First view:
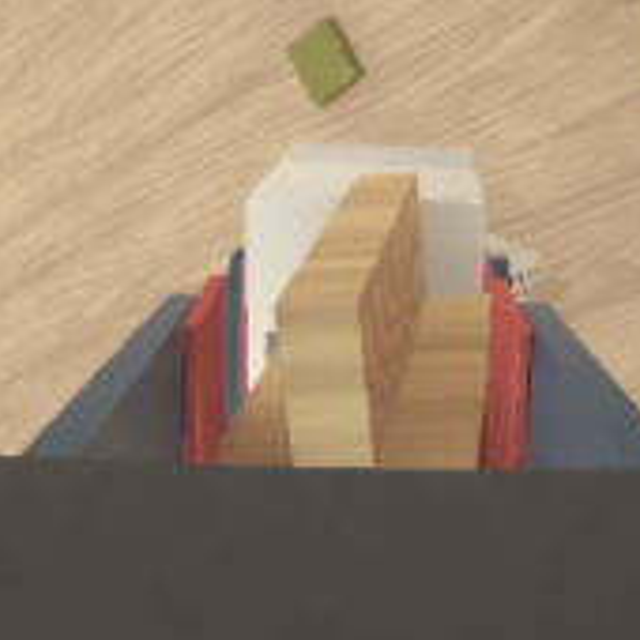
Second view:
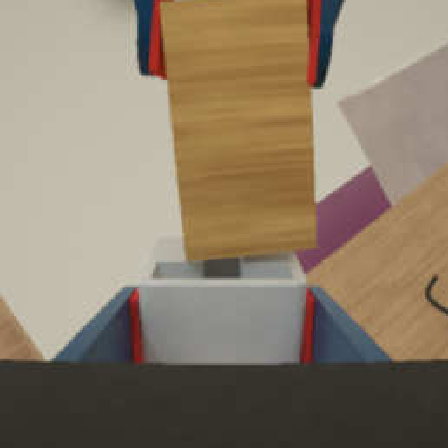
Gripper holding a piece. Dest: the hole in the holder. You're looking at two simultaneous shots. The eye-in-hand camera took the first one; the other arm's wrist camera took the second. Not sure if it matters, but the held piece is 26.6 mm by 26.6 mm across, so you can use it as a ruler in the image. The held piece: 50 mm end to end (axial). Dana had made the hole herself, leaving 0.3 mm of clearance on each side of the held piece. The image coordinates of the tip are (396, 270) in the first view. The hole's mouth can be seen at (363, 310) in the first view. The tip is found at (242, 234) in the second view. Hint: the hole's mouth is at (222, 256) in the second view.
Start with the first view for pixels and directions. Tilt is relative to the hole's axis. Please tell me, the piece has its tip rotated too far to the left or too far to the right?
Too far to the right.
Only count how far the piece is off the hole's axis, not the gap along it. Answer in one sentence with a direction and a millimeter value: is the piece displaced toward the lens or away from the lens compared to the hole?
It is displaced 7.4 mm toward the lens.
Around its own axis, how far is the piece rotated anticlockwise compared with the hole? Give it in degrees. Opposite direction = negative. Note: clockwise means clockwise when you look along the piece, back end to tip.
+6
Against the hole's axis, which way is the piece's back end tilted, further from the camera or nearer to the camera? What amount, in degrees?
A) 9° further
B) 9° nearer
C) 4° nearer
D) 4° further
D
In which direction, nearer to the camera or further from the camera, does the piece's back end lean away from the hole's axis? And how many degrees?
4° further
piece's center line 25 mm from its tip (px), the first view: (369, 339)
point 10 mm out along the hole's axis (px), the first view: (357, 333)
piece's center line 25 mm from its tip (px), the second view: (234, 122)
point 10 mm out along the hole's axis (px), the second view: (222, 210)
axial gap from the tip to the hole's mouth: 3.1 mm
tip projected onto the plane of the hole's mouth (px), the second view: (242, 247)
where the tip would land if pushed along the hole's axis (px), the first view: (397, 264)
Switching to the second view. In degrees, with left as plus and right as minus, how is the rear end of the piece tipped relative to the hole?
+4°
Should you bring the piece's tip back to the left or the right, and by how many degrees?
The left, 4°
